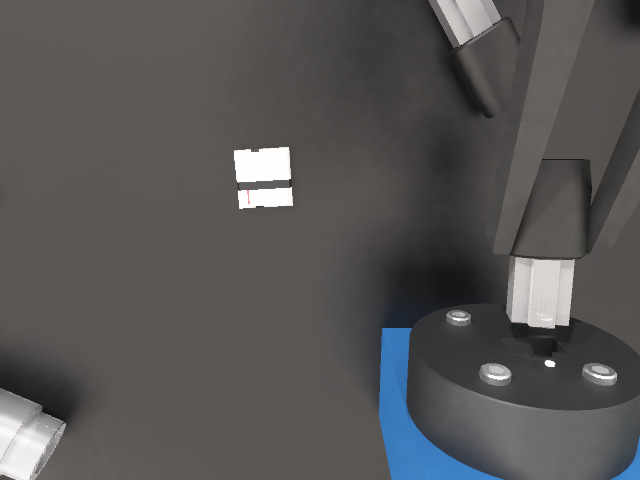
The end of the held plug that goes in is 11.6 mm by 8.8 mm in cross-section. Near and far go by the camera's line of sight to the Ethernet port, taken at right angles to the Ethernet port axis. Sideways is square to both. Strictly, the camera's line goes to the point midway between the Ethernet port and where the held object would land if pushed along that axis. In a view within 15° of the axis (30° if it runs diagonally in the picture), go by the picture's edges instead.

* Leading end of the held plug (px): x=536, y=319
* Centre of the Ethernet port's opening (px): x=532, y=345
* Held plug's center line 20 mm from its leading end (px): x=543, y=230
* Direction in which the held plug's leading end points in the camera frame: [0.00, 0.98, 0.18]
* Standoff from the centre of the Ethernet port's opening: 6.1 mm
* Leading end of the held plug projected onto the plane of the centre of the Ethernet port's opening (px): x=533, y=345

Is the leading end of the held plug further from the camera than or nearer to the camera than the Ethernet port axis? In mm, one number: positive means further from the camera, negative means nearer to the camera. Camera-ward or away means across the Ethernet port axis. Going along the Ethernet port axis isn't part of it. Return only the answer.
0.1

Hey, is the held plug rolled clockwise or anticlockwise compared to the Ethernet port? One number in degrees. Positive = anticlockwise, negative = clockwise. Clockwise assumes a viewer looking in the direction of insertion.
-11

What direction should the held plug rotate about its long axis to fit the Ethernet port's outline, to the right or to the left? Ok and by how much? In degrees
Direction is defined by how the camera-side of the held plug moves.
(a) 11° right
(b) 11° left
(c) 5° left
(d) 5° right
a

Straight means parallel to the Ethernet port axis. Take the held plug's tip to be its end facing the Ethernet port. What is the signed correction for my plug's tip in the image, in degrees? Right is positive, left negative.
-2°

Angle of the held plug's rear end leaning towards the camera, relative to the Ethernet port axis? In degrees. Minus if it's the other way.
-5
